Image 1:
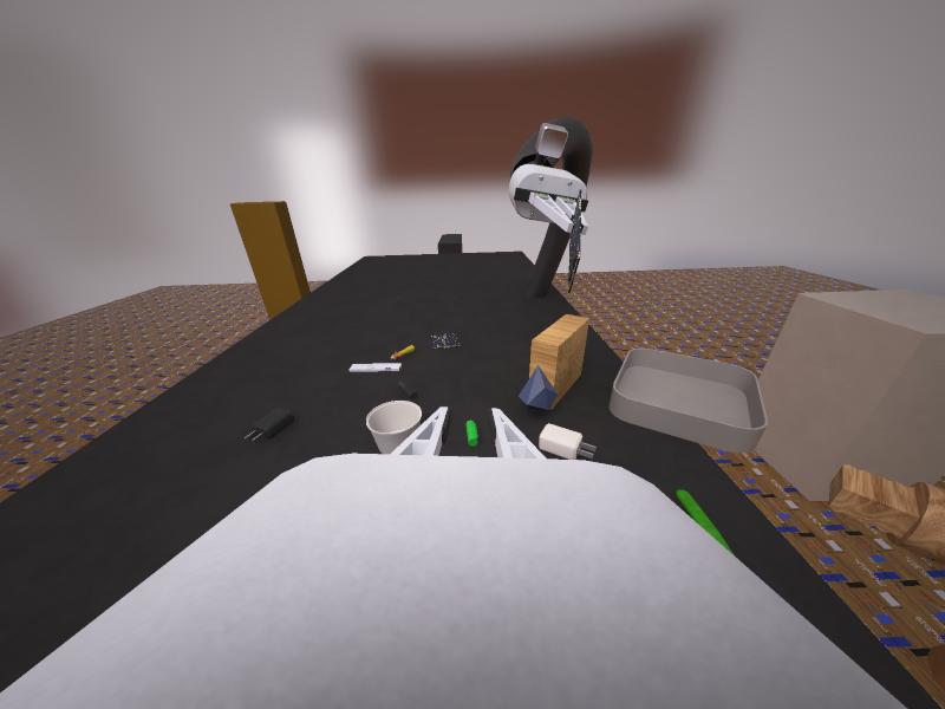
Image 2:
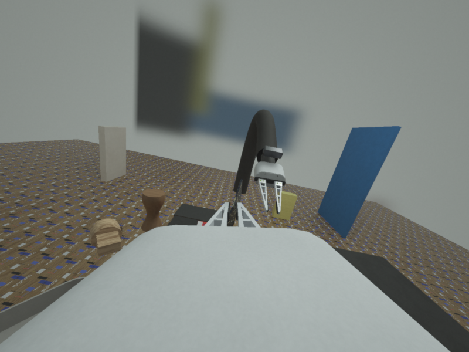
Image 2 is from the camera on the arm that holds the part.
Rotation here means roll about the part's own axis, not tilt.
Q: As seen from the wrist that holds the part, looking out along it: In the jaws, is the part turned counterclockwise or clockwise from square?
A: Clockwise
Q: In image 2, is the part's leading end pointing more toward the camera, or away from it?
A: Away
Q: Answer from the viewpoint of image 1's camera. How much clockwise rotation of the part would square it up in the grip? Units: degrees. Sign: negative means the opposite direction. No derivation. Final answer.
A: 16
